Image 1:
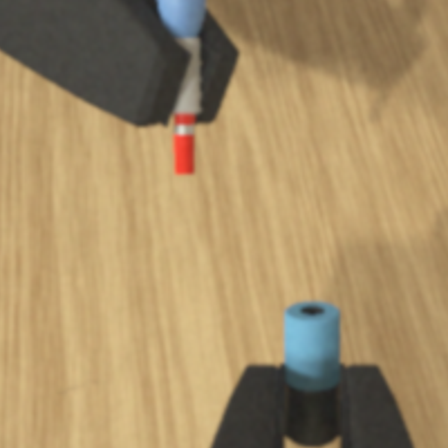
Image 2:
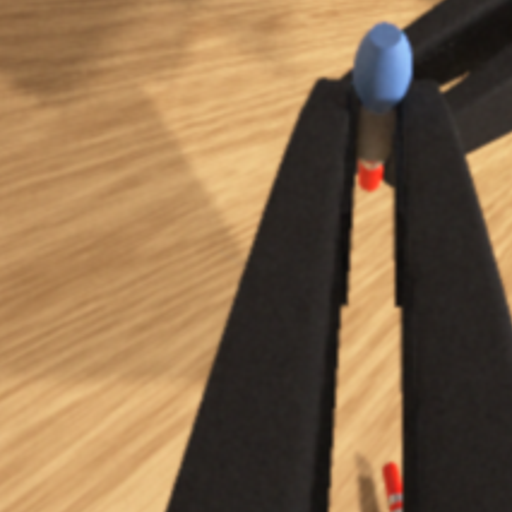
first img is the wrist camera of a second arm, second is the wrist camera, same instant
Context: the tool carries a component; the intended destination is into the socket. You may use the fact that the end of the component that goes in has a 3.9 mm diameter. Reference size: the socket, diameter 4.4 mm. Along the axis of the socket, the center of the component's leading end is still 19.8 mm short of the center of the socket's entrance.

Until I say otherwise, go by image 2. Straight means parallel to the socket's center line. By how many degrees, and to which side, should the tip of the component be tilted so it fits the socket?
2° to the left
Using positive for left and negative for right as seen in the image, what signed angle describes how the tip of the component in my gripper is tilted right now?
-2°
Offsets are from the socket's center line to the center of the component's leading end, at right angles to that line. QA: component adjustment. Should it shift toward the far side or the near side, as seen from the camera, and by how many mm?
Far side, 31 mm
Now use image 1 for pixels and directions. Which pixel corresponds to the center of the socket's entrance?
[312, 310]
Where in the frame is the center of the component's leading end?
[184, 173]
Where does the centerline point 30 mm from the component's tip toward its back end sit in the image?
[182, 10]
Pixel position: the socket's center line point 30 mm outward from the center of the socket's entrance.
[312, 139]
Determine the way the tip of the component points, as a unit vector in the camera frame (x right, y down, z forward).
[-0.02, 0.97, 0.22]
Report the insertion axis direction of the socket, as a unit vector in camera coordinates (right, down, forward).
[0.00, 0.97, 0.26]
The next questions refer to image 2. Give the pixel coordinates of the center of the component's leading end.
[369, 182]
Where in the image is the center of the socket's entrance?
[361, 97]
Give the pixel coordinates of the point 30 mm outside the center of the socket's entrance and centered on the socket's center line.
[376, 7]
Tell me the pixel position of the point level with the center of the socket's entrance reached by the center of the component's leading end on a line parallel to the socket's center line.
[358, 235]
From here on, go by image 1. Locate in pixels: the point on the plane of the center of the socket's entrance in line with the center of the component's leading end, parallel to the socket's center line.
[188, 272]
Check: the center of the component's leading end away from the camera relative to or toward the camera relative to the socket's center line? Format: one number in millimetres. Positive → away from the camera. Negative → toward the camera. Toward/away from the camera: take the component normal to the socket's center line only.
22
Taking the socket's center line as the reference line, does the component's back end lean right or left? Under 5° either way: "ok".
ok
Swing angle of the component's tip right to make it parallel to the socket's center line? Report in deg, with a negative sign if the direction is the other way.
1
